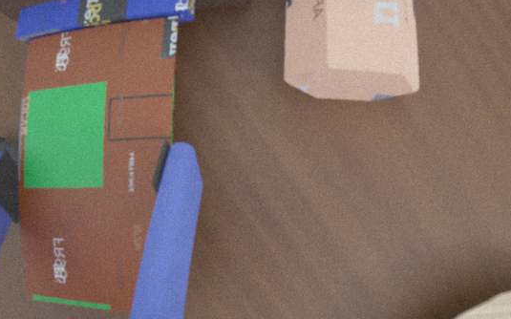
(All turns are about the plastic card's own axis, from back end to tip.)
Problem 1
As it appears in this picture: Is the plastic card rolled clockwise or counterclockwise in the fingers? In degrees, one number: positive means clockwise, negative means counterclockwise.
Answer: 0
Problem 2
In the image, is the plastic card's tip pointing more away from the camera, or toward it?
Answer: away
